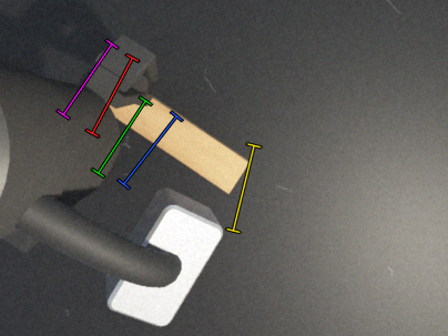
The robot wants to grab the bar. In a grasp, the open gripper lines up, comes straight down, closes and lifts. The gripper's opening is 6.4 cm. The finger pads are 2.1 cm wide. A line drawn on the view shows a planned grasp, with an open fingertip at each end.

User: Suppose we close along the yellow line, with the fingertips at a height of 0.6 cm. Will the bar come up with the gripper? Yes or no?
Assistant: No
